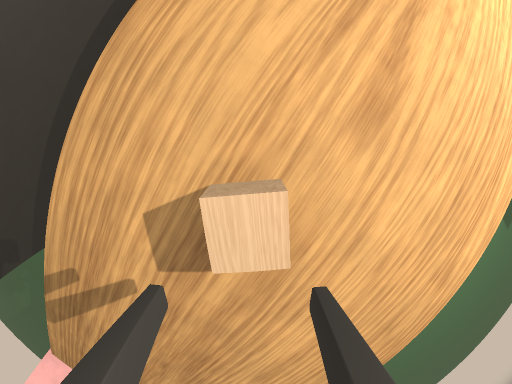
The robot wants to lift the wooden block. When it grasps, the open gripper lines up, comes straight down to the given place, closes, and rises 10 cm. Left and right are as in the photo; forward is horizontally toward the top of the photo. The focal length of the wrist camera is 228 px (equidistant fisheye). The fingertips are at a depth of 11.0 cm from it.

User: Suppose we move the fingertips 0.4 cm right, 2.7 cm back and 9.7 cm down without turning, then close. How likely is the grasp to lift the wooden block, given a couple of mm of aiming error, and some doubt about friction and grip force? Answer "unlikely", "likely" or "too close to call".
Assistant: too close to call

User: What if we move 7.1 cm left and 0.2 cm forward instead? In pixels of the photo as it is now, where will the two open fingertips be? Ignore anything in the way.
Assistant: [73, 276] and [178, 293]

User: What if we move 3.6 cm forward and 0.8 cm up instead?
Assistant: [146, 246] and [323, 247]

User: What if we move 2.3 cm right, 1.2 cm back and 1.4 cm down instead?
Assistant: [211, 298] and [338, 294]

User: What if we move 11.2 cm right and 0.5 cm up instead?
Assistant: [368, 297] and [458, 274]
